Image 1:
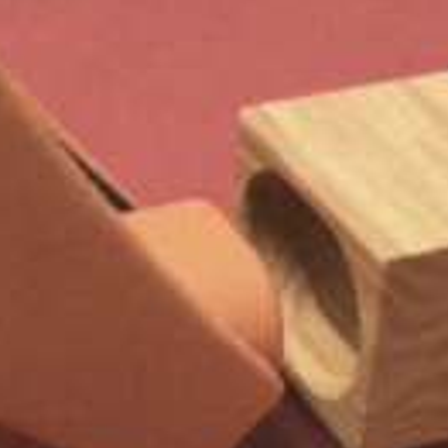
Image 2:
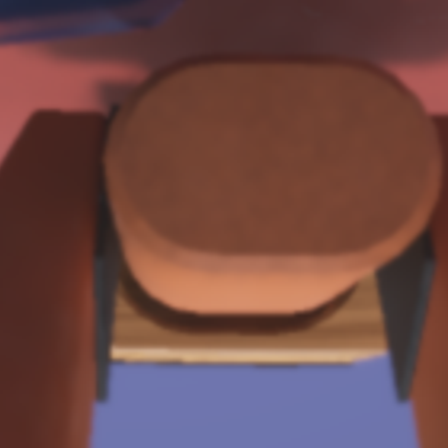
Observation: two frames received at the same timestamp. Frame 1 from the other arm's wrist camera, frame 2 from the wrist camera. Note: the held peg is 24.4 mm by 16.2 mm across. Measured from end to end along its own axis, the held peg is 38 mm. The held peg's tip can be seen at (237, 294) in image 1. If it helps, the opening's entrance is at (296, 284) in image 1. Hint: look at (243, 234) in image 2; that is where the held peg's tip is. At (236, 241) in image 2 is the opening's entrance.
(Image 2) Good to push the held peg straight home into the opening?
Yes. It's lined up and straight, so guide it straight in.
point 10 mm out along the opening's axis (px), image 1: (212, 302)
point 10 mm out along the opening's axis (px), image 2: (241, 228)
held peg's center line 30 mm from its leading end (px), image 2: (267, 178)
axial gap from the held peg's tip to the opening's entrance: 7 mm
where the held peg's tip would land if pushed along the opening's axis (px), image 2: (239, 242)
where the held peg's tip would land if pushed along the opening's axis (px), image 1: (294, 281)
